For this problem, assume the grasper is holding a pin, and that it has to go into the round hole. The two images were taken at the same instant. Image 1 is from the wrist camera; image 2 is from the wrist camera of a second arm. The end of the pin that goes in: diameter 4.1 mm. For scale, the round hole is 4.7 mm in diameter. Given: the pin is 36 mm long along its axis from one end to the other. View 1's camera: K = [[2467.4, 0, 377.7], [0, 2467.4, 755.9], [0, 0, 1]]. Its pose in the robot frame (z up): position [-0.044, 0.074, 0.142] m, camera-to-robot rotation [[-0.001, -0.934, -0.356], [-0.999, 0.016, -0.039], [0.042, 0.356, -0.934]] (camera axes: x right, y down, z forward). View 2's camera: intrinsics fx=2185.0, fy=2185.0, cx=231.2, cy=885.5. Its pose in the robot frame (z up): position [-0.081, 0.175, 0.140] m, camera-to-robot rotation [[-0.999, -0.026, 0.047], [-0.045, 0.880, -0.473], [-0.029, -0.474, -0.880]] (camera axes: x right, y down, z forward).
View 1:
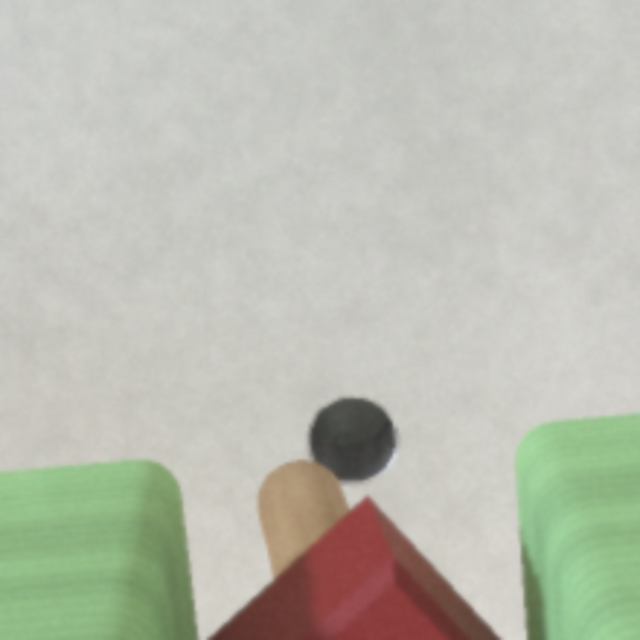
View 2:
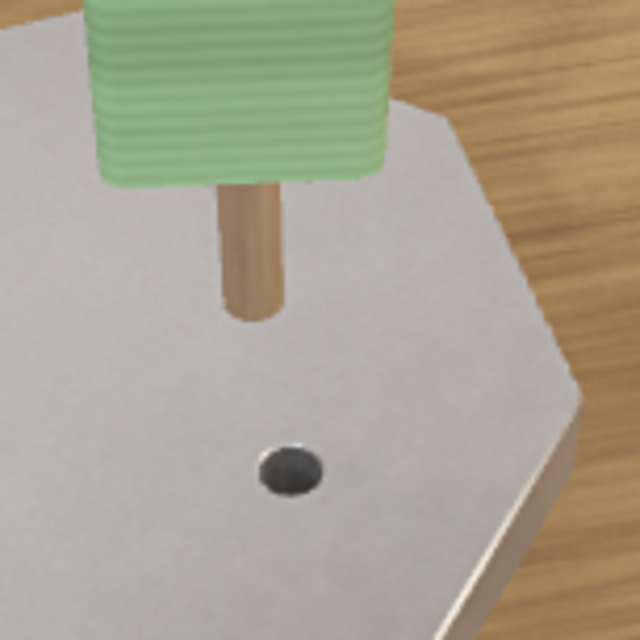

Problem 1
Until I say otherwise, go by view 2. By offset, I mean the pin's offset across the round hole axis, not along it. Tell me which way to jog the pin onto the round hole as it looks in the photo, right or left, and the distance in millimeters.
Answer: Right, 2.4 millimeters
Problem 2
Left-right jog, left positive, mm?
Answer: -2.4 mm
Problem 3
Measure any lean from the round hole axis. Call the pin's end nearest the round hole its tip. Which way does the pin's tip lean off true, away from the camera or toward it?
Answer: Toward
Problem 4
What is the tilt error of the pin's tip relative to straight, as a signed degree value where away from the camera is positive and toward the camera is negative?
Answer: -4°
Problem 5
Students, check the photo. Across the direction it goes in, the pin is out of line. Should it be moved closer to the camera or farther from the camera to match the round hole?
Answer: Farther
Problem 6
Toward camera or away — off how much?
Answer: 3.0 mm toward the camera.
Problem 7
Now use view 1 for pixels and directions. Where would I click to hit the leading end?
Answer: (300, 501)
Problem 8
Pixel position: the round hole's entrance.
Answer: (353, 441)
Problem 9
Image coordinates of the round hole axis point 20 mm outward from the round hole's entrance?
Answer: (366, 540)
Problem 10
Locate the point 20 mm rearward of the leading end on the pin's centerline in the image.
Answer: (338, 623)
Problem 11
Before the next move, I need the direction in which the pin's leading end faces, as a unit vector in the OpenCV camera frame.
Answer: [-0.10, -0.34, 0.94]
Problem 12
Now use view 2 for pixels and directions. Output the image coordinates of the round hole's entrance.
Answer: (290, 469)
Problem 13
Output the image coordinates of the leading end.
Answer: (253, 303)
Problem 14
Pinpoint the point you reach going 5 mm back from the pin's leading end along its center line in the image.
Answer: (251, 244)
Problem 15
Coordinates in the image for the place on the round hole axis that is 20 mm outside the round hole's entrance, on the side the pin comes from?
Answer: (289, 279)
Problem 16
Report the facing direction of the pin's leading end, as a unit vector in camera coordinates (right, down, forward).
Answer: [0.05, 0.53, 0.85]
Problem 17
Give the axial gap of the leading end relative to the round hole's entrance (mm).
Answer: 21.0 mm
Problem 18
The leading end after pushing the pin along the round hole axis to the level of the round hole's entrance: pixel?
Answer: (259, 502)
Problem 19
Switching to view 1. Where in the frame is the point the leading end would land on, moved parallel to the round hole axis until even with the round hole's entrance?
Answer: (295, 401)
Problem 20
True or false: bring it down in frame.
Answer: True
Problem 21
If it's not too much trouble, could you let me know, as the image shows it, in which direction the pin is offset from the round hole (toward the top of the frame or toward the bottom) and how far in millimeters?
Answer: Toward the top of the frame, 2.2 mm
